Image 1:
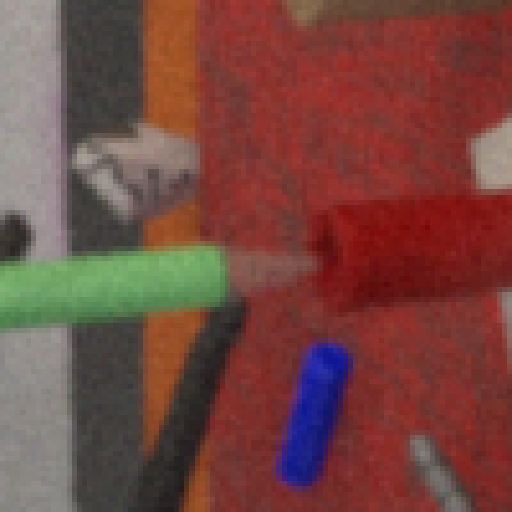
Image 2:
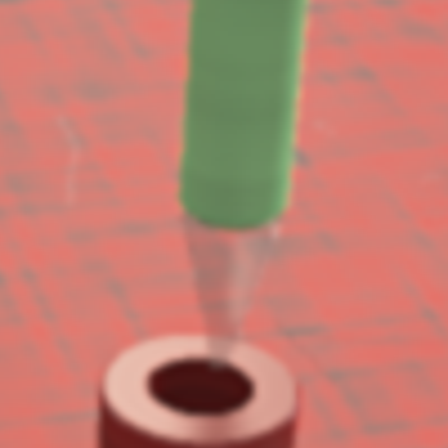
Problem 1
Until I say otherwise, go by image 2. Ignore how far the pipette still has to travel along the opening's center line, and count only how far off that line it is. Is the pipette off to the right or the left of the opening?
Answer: It's off to the right.
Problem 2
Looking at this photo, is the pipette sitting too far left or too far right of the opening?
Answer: It's sitting too far right.
